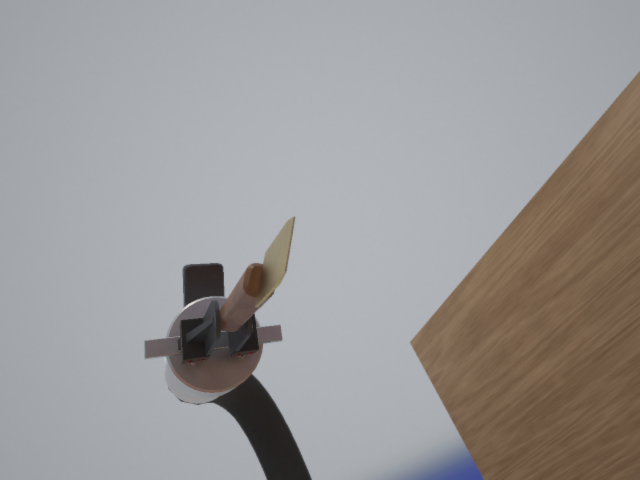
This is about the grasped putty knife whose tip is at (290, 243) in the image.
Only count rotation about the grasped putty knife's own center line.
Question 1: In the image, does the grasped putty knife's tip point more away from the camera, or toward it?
toward
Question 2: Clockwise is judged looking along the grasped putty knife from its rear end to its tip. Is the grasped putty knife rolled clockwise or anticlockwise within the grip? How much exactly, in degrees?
anticlockwise, 17 degrees
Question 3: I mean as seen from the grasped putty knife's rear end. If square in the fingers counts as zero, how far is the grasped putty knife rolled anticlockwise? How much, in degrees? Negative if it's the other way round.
17
